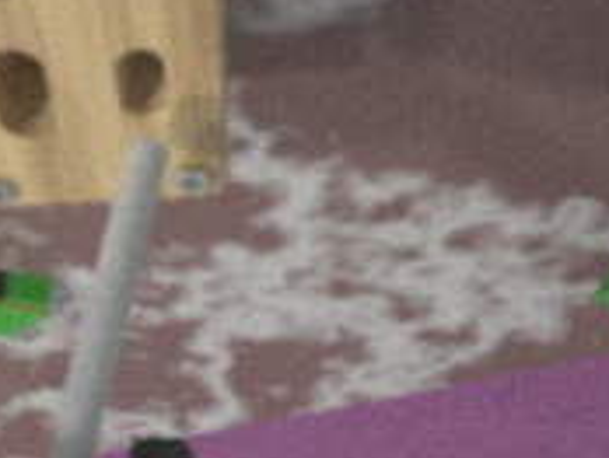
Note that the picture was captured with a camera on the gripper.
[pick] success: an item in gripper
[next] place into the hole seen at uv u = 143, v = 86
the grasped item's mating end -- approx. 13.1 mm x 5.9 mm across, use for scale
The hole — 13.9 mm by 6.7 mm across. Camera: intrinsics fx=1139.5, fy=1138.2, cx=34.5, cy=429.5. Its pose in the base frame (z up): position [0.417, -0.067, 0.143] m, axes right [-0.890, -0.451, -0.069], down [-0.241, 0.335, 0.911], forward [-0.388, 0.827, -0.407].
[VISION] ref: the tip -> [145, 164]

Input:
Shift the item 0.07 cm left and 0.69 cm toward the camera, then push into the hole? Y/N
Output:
No. Swing the item's tail end 10.7 degrees right and 4.2 degrees toward the camera, pivoting on its tip. Roll it 13.8 degrees counterclockwise, as seen from its tail end. Then make that move, and guide it straight in.
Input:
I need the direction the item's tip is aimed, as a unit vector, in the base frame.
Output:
[-0.12, -0.16, -0.98]
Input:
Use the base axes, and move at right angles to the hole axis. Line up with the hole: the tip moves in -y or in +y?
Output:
-y
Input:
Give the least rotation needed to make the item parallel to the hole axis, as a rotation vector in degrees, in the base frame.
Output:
[9, -7, 0]
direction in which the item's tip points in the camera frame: [0.25, -0.92, 0.32]
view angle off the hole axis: 49.0 degrees
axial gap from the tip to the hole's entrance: 0.85 cm
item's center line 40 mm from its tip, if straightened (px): [136, 411]
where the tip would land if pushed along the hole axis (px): [147, 118]
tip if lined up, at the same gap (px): [141, 134]
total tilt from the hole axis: 11.5 degrees
